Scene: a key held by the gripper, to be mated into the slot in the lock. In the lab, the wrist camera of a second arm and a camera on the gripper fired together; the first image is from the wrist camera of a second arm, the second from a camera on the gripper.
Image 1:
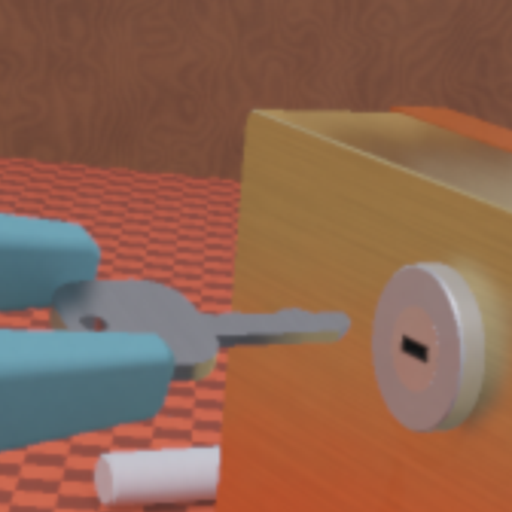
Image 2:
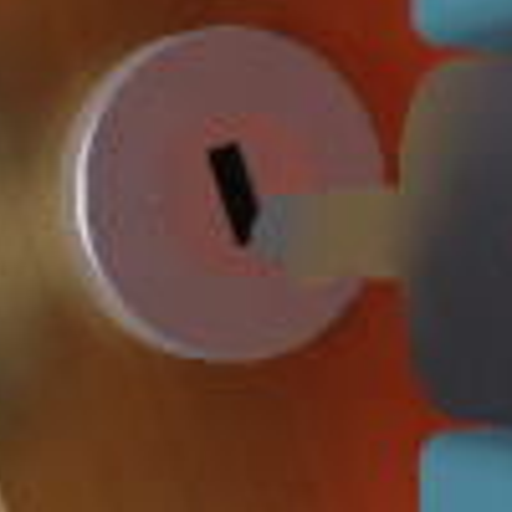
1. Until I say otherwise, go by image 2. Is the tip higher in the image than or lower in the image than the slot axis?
Lower

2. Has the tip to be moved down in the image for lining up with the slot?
No

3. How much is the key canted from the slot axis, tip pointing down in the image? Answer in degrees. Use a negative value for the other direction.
0.0

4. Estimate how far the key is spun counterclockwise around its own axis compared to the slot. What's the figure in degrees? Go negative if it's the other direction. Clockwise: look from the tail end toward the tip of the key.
-18.9

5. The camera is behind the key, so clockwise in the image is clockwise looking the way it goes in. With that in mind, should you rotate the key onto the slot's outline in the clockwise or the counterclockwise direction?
Rotate it in the counterclockwise direction.

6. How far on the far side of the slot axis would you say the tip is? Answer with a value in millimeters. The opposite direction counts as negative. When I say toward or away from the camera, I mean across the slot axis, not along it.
-3

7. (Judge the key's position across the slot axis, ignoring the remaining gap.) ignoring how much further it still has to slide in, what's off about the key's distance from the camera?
it's too close

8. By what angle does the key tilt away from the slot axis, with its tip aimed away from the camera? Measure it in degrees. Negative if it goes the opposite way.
0.0

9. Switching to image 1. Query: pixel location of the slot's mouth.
[415, 348]

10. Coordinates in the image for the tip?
[345, 322]

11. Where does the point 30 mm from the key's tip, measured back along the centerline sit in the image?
[160, 329]

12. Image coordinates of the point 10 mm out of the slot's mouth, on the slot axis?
[357, 351]

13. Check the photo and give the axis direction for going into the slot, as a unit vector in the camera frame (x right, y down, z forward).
[0.82, -0.11, 0.55]

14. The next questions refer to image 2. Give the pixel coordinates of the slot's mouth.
[237, 193]

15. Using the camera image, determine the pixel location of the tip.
[264, 245]

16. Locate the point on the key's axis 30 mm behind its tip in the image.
[472, 239]

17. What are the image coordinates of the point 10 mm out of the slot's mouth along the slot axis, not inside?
[293, 189]

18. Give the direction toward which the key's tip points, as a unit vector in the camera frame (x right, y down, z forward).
[-0.38, 0.01, 0.93]

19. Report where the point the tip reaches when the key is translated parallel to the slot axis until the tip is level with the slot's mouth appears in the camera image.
[206, 246]

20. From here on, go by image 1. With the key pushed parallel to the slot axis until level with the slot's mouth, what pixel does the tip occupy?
[407, 319]
